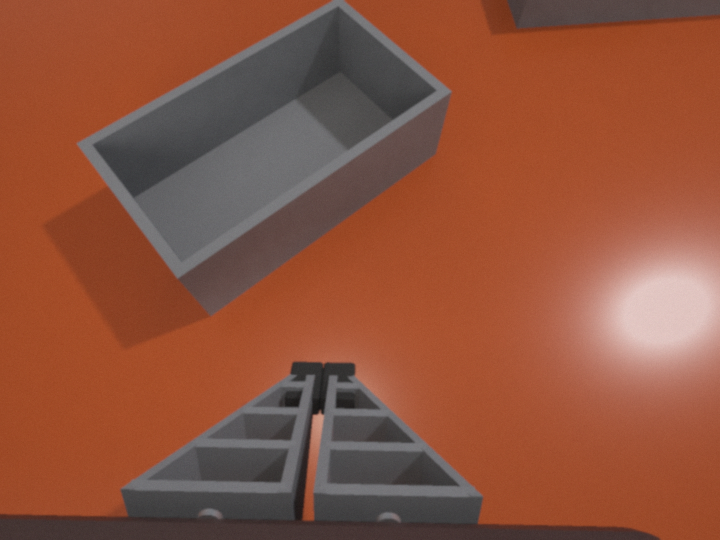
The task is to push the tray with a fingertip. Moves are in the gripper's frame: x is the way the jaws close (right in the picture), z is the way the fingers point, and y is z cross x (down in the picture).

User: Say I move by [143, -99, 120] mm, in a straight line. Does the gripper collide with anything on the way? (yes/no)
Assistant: no
